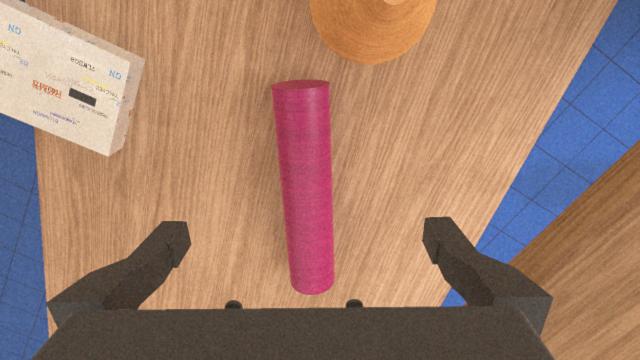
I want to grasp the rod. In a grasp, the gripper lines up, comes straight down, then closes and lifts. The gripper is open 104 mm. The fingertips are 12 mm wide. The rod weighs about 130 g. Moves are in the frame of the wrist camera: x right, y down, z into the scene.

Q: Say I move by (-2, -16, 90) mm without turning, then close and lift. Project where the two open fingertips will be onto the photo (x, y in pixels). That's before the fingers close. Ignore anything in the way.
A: (235, 191) and (382, 188)

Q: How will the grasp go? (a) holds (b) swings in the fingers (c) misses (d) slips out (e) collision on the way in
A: a

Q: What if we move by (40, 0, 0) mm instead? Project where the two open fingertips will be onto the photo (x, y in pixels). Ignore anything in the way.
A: (279, 232) and (514, 229)

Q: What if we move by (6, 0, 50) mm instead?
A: (231, 219) and (407, 216)

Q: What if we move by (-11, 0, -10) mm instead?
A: (153, 236) and (404, 232)

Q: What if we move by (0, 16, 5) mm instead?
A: (193, 265) and (419, 262)

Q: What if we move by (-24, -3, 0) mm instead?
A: (135, 225) and (368, 222)

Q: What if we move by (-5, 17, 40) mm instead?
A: (208, 252) and (393, 249)

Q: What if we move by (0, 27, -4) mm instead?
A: (185, 295) and (426, 292)

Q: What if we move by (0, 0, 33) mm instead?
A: (212, 223) and (404, 220)
